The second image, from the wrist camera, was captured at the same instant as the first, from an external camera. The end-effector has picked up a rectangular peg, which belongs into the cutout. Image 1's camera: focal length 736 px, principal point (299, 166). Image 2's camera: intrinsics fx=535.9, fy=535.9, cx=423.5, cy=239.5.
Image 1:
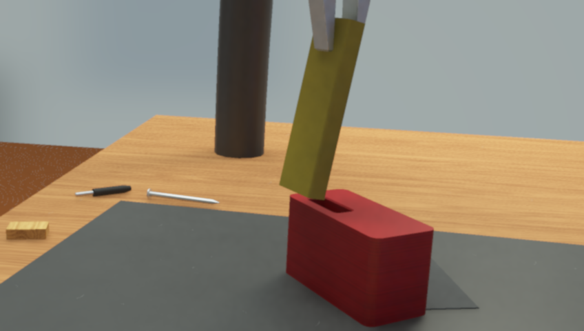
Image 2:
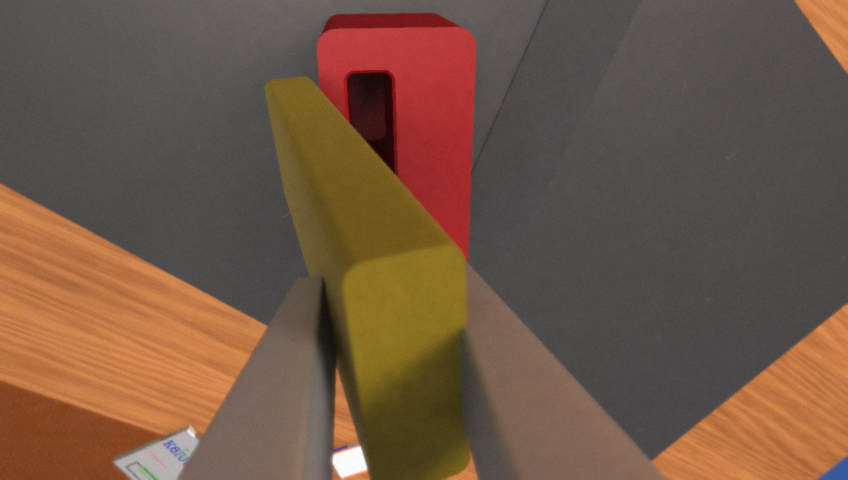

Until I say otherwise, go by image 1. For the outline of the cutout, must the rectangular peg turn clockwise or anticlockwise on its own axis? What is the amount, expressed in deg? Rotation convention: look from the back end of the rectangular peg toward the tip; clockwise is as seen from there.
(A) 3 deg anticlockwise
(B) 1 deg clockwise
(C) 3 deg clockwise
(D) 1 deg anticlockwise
C
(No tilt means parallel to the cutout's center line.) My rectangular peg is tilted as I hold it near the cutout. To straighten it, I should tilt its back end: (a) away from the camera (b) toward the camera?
b
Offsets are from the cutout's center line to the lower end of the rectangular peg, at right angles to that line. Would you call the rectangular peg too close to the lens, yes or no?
Yes
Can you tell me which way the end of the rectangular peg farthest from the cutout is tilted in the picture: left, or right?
Right
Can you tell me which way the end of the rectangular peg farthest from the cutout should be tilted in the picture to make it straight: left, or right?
Left
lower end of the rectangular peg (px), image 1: (301, 192)
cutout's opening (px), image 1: (329, 204)
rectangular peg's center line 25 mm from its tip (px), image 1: (309, 156)
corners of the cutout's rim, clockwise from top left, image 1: (306, 198), (323, 196), (354, 210), (336, 213)
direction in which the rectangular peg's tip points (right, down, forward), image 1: [-0.22, 0.97, 0.11]
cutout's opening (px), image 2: (372, 131)
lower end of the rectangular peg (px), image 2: (298, 140)
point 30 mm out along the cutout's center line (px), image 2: (375, 159)
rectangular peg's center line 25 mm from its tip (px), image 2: (309, 163)
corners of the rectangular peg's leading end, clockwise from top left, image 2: (262, 81), (312, 75), (329, 192), (285, 200)
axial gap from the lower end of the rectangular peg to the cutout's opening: 10.9 mm
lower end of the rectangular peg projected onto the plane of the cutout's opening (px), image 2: (301, 130)
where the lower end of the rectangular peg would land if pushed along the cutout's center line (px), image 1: (300, 207)
